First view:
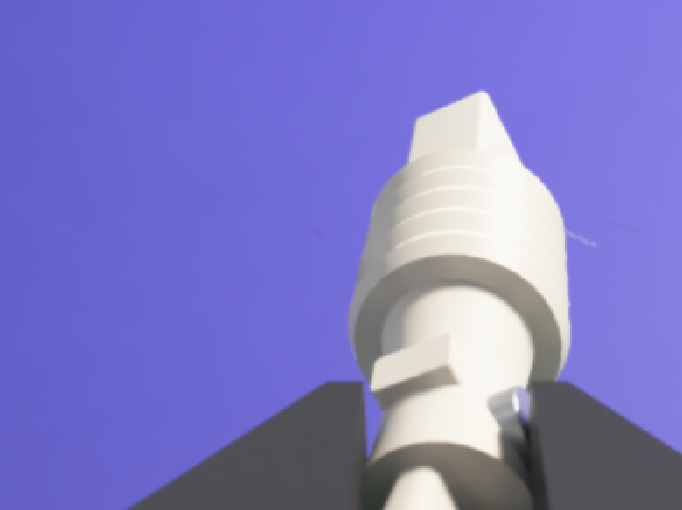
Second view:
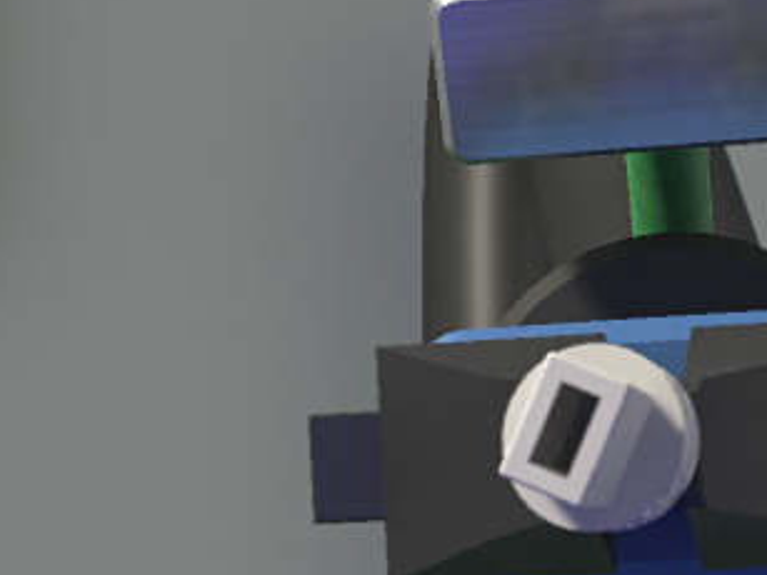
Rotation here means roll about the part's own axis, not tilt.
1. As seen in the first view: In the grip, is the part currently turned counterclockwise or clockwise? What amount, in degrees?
counterclockwise, 26°

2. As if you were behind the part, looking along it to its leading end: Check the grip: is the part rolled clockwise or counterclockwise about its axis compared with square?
counterclockwise

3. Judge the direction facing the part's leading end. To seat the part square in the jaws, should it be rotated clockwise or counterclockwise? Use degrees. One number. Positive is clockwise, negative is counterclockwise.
-26
